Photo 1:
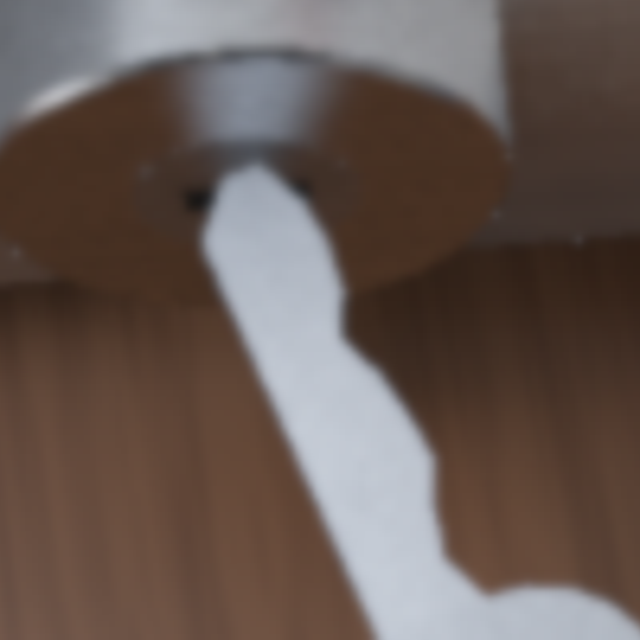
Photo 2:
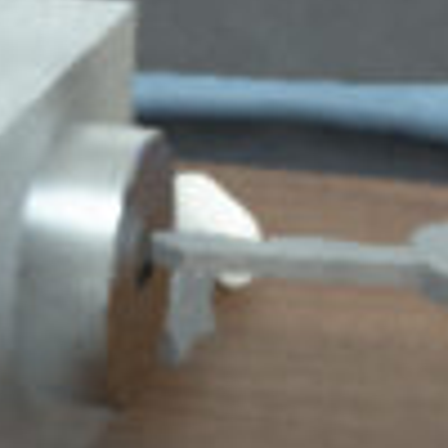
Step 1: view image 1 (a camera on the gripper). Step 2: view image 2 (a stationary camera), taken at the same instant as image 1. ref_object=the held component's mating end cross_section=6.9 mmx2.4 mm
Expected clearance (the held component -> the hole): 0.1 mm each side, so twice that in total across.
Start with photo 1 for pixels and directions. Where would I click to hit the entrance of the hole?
[247, 195]

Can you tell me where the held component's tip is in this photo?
[243, 180]

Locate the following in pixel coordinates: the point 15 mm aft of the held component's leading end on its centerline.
[350, 417]

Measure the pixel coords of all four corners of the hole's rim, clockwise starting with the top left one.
[181, 189], [309, 179], [312, 201], [187, 211]

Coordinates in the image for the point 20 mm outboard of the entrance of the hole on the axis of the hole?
[269, 528]

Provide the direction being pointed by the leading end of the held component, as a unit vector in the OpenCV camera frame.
[-0.40, -0.90, 0.18]

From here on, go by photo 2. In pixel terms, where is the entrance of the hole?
[145, 272]

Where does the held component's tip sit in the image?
[151, 247]

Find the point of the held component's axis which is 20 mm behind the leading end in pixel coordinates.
[341, 259]

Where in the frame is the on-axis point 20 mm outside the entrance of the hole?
[334, 296]

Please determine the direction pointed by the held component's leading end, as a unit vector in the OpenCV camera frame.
[-1.00, -0.06, 0.00]

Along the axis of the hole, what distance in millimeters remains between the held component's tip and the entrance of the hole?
0.6 mm

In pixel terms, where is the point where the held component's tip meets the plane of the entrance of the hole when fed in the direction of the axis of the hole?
[146, 246]

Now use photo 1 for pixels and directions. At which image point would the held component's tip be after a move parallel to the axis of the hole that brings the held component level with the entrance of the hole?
[243, 171]

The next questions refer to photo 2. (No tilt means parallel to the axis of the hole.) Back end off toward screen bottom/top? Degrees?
Toward screen top, 3.6°

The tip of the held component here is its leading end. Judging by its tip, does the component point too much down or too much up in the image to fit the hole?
down

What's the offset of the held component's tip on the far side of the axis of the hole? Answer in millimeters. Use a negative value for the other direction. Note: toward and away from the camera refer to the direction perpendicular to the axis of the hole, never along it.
-0.9

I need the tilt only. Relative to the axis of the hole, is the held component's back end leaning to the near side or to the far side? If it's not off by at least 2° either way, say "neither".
Far side

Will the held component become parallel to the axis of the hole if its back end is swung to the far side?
No

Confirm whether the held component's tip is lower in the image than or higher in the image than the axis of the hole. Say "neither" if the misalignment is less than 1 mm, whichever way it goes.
Higher

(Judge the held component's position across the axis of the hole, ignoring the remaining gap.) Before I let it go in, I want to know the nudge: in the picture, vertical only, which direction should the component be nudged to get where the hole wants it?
Down

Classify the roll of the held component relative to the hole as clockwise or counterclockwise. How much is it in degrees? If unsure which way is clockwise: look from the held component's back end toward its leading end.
0.0°
